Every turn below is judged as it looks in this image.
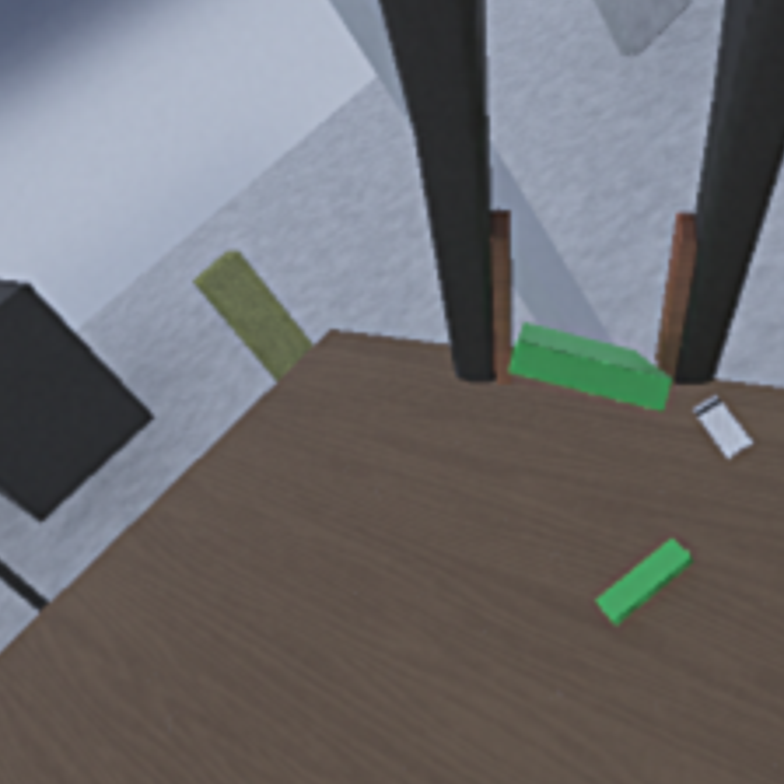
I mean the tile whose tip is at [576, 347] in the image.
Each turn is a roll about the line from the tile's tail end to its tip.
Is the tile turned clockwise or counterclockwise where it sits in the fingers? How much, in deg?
clockwise, 14°
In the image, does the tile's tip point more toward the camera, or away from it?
away
